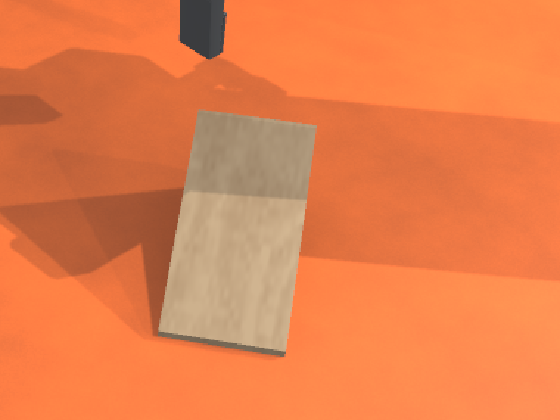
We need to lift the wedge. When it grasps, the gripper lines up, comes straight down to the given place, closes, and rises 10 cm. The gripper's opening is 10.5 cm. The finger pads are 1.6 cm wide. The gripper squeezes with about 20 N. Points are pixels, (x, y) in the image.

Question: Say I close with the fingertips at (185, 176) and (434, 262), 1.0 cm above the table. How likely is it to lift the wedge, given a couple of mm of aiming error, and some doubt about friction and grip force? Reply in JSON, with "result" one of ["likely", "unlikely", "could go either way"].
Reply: {"result": "could go either way"}
